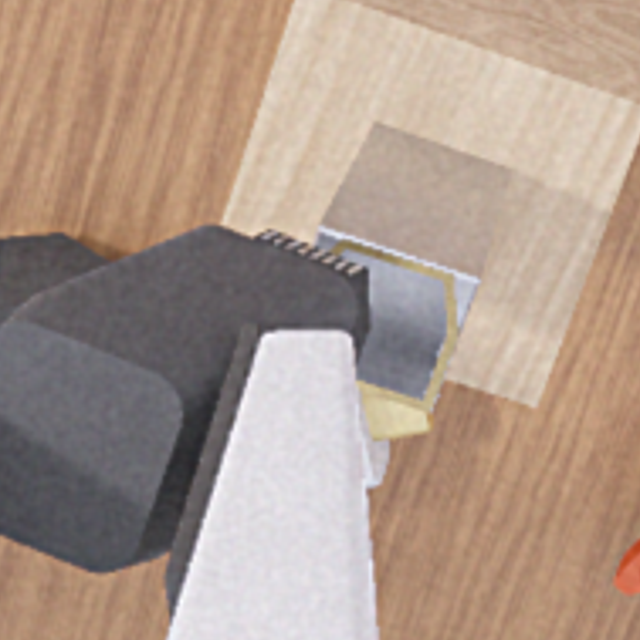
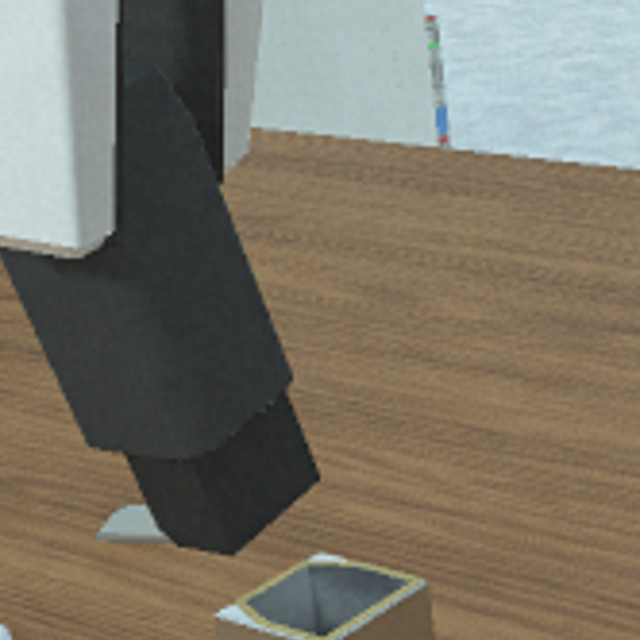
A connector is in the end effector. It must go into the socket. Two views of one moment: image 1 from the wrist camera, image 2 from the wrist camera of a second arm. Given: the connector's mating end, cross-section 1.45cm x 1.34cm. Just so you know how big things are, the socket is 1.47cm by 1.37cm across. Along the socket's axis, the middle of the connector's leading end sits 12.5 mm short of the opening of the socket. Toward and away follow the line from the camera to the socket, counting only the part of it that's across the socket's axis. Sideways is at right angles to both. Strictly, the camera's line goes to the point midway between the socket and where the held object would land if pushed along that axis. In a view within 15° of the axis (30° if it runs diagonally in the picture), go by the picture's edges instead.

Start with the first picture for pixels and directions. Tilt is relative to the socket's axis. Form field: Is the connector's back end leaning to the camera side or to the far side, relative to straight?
The back end leans 4° to the camera side.
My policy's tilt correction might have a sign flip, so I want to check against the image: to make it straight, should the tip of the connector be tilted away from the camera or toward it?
The tip should be tilted toward the camera.
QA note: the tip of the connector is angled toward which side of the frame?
Right
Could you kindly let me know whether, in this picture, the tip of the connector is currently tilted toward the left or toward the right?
The tip is tilted toward the right.
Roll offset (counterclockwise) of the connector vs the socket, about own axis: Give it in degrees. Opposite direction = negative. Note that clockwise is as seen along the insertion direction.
0
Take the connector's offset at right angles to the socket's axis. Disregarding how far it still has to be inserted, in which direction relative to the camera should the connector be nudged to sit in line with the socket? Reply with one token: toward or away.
away
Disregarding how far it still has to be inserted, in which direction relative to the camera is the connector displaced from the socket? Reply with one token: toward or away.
toward
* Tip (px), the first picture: (297, 310)
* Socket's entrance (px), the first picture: (375, 322)
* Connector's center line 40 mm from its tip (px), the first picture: (110, 420)
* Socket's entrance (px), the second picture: (322, 595)
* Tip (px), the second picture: (233, 511)
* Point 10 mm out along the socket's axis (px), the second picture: (310, 514)
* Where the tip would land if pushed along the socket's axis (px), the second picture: (250, 614)
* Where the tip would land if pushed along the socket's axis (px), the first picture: (320, 265)
